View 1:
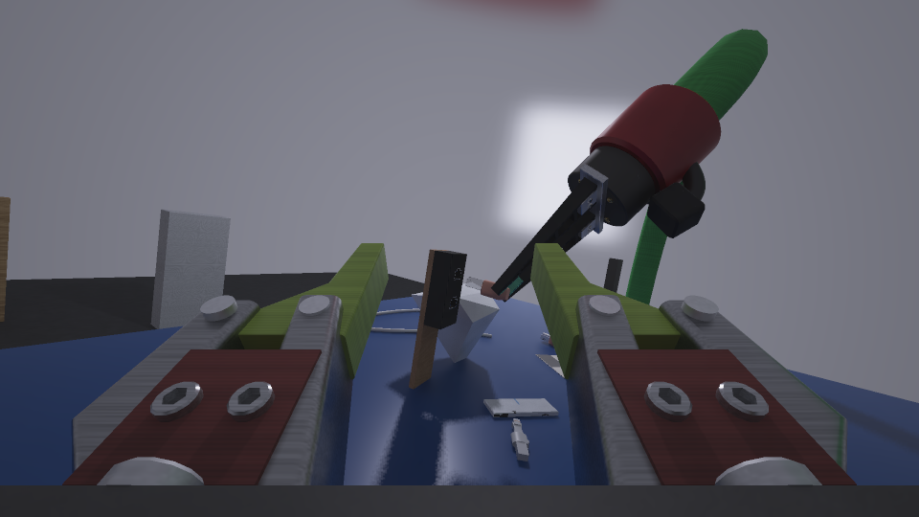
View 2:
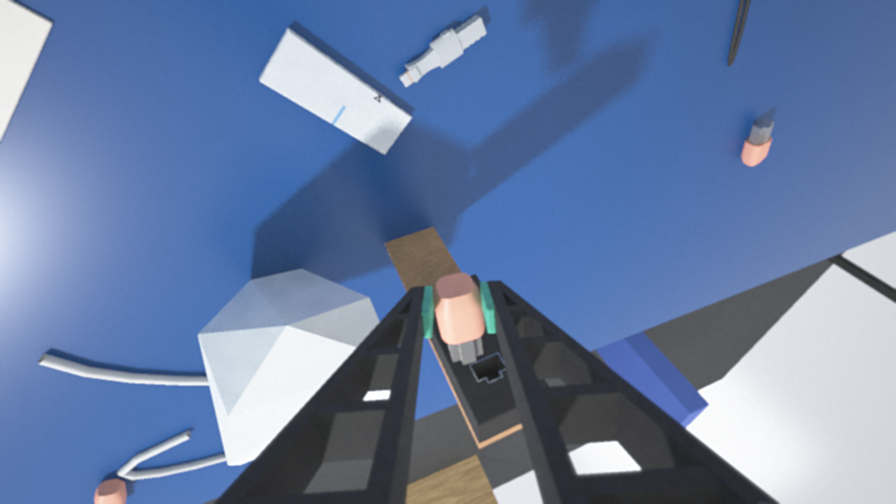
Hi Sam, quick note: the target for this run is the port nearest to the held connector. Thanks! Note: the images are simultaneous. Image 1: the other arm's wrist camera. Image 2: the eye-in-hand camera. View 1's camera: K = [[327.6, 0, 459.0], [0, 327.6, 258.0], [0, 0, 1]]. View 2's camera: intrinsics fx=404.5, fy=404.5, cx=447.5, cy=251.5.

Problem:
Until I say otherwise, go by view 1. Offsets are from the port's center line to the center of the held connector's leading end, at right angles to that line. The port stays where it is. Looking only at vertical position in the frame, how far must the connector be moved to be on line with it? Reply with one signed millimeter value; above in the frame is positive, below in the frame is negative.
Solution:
+4.5 mm
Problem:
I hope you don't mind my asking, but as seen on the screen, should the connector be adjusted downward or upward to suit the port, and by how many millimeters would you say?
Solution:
Upward, 4.5 mm
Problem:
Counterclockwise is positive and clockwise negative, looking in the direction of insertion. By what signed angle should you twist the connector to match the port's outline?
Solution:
+9.9°
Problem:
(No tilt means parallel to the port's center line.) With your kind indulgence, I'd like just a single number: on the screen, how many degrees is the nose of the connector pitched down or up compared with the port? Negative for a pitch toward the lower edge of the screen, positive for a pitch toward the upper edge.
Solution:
+3.6°
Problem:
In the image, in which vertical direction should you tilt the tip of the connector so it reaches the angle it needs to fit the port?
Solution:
Down
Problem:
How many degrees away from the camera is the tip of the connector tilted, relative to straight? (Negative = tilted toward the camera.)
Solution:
-2.6°
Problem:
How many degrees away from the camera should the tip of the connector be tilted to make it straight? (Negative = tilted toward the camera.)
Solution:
2.6°
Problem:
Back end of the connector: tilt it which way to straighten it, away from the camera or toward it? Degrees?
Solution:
Toward the camera, 2.6°
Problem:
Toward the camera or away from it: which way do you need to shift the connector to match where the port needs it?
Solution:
Toward
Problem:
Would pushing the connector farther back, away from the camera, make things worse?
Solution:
Yes
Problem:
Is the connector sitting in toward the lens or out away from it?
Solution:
out
